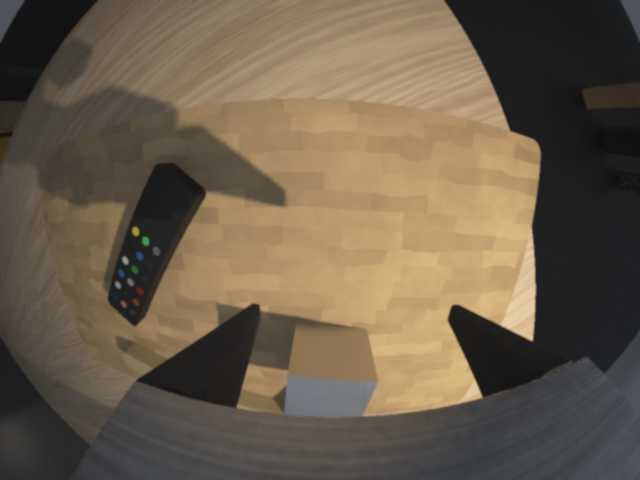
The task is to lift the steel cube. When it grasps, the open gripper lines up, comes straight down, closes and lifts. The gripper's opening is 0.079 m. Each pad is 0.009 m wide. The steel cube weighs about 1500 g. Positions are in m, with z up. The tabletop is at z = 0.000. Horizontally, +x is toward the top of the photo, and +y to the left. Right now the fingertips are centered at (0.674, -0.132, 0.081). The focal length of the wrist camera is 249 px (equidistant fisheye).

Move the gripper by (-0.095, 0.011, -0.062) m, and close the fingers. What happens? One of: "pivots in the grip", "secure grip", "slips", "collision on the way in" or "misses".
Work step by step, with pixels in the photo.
Open fingertips: (278, 364) and (375, 366)
Their height above the table: 0.019 m
Way in: clear.
The fingers overlap it by 0.038 m from their tips.
Width at the pads: 0.059 m
Once gripped, the pads press on it about 5° from head-on.
Weight: about 1500 g
Center of mass: (326, 375), 0.001 m horizontally from the middle of where it's gripped
The pads can hold that.
Answer: secure grip

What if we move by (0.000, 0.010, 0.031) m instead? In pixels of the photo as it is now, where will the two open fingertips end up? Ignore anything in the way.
(208, 363) and (458, 366)

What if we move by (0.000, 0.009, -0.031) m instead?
(258, 278) and (410, 281)

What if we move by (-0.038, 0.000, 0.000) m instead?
(269, 375) and (428, 373)

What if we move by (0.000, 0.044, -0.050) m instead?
(211, 262) and (341, 267)

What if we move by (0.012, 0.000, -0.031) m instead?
(273, 256) and (428, 260)

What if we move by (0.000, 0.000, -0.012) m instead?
(266, 298) and (439, 299)

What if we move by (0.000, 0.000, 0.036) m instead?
(234, 378) and (489, 369)

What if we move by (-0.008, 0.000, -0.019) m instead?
(270, 304) and (430, 305)
